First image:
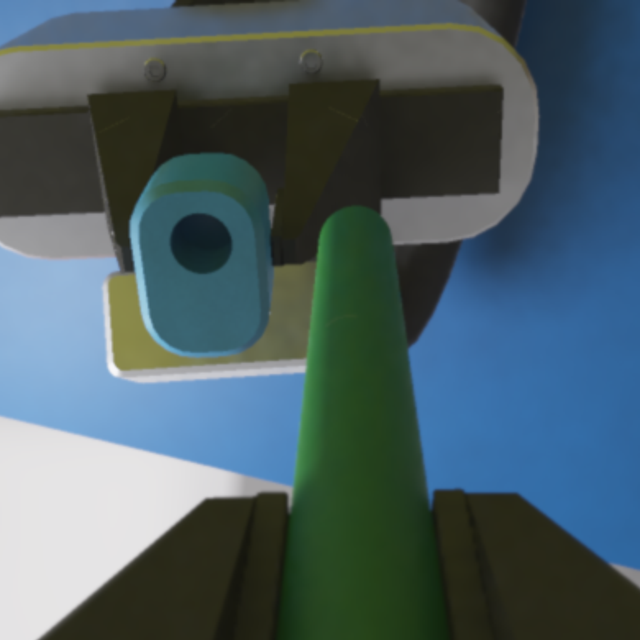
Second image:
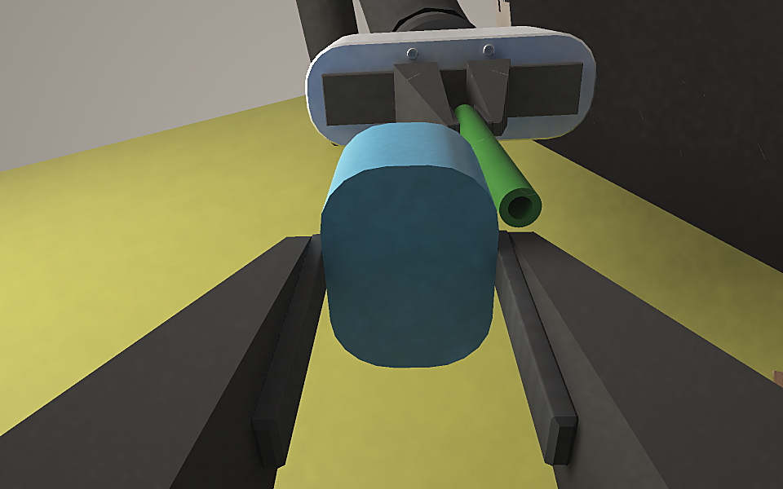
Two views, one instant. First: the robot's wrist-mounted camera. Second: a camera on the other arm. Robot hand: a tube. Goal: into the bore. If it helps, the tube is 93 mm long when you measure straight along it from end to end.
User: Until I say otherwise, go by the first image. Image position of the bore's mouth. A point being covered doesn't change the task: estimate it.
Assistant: (201, 243)
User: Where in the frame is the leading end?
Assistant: (355, 242)
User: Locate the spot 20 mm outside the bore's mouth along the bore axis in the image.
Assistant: (186, 290)
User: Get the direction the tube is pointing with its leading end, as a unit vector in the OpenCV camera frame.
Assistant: [0.03, -0.46, 0.89]
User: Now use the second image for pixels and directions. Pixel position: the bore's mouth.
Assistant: (413, 241)
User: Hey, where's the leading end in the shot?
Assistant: (520, 208)
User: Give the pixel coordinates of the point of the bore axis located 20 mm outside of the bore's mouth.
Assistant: (411, 190)
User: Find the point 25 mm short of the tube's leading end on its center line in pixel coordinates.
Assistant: (498, 171)
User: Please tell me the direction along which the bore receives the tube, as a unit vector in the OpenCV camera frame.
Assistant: [-0.02, 0.48, -0.88]
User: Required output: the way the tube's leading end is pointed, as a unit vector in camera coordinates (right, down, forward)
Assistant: [0.00, 0.43, -0.91]
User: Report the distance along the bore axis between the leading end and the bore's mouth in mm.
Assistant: 28.5 mm
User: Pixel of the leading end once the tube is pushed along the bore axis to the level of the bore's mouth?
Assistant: (555, 283)
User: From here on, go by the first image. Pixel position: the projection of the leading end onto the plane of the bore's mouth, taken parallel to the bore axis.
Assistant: (350, 182)
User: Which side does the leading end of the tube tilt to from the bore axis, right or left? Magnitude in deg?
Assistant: 2° right
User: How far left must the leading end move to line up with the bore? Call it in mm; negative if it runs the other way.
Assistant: 20.6
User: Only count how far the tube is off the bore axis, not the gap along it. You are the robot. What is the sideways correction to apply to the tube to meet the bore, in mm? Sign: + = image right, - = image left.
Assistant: -20.6 mm
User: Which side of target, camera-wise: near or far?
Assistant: Near.
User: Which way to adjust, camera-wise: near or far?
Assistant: Far.
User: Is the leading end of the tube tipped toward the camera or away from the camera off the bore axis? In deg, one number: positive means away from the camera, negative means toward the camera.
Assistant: 3
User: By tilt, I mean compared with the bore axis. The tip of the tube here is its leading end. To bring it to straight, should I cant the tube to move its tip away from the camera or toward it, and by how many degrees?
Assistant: Tip toward the camera, 3°
